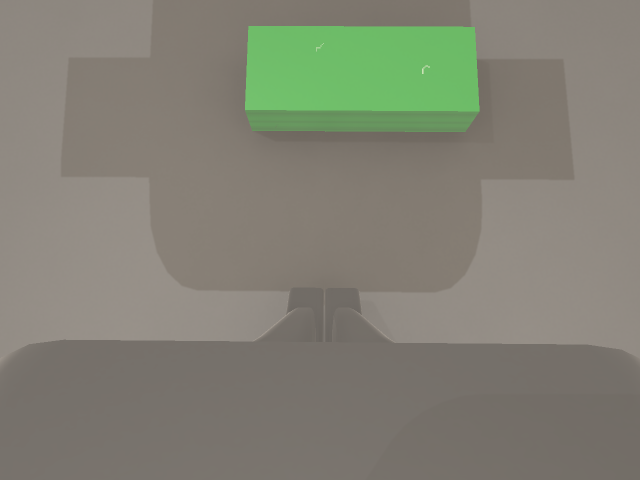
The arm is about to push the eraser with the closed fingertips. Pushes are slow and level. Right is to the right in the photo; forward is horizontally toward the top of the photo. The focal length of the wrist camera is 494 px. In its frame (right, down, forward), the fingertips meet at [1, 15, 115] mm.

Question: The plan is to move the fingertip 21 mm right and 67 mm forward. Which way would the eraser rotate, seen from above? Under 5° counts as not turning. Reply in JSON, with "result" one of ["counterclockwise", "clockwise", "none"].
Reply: {"result": "counterclockwise"}

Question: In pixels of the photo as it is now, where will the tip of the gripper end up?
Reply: [405, 43]

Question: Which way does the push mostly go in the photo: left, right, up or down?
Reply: up
